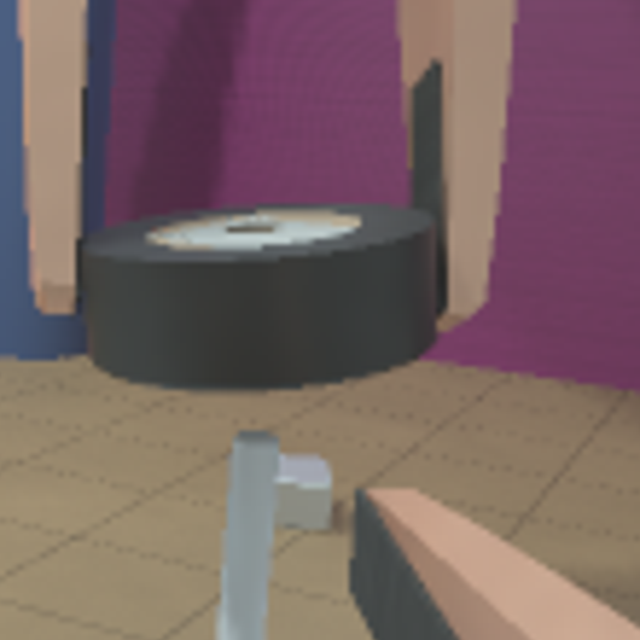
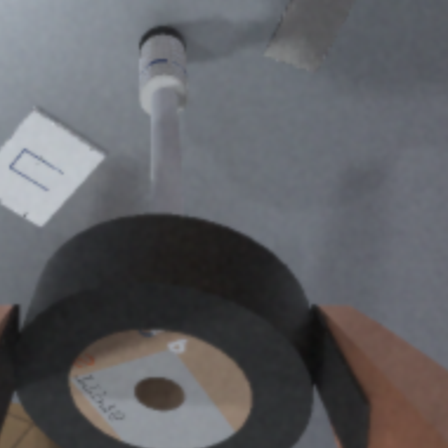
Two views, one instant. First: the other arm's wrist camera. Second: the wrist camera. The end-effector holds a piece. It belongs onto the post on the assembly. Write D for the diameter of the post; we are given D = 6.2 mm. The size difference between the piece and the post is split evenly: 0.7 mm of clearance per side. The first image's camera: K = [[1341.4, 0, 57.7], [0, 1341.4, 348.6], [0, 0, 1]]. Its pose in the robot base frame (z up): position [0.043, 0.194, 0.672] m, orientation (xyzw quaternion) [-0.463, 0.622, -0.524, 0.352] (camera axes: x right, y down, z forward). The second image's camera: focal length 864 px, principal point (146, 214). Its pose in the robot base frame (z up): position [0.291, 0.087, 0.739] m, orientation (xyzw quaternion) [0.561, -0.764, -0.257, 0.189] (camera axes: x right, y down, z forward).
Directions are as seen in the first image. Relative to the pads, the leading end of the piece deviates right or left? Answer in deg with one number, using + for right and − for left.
+8
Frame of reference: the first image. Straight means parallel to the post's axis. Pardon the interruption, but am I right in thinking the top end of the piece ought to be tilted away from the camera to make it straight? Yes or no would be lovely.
Yes
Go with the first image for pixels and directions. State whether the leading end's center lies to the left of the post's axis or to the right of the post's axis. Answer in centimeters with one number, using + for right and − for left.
-0.05
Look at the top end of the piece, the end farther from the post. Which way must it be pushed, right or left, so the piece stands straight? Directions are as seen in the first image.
Right
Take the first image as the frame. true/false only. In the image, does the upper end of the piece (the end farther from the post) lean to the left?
true
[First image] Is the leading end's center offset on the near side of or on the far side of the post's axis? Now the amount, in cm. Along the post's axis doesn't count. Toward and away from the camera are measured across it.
0.19 cm to the far side
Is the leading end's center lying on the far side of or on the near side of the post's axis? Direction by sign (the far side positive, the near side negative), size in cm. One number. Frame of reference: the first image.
+0.19
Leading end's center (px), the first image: (260, 347)
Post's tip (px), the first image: (256, 434)
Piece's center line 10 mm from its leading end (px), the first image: (255, 271)
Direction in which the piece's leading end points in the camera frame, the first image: [0.09, 0.97, 0.23]
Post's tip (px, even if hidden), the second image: (170, 281)
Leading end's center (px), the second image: (171, 319)
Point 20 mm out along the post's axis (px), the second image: (173, 367)
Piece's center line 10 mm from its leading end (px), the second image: (164, 365)
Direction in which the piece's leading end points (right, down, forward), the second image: [0.14, -0.62, 0.78]
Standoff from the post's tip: 1.13 cm
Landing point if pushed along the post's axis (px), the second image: (169, 273)
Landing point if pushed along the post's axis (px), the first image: (253, 430)
